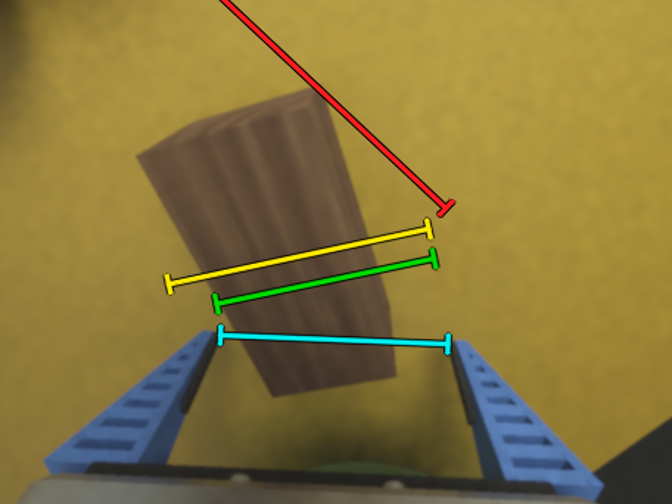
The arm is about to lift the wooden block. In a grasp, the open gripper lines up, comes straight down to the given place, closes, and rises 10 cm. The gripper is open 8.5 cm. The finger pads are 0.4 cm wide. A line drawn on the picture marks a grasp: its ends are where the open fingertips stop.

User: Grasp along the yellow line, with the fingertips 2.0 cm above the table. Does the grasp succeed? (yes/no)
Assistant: yes
